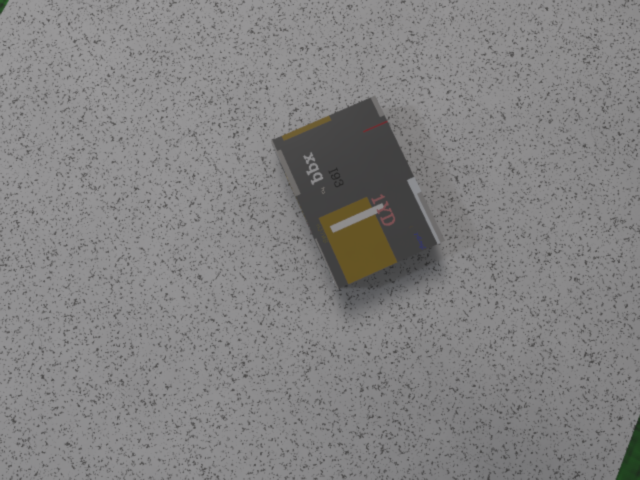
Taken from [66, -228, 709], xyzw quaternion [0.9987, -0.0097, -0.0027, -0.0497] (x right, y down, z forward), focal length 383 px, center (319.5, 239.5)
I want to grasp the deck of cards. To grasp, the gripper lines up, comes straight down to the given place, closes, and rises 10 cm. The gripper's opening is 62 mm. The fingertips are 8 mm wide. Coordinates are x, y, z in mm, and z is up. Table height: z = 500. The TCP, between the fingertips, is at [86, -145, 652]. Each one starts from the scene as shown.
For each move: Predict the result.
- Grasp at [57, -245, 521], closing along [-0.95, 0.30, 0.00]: The fingers miss it, and close on air.
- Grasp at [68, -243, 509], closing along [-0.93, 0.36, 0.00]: The fingers miss it, and close on air.
